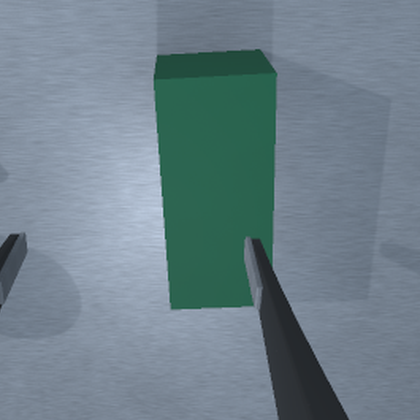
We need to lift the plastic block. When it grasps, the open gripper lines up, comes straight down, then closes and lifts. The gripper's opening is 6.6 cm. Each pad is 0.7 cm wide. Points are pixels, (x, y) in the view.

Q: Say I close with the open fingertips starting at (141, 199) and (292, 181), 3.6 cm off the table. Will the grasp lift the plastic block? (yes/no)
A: yes
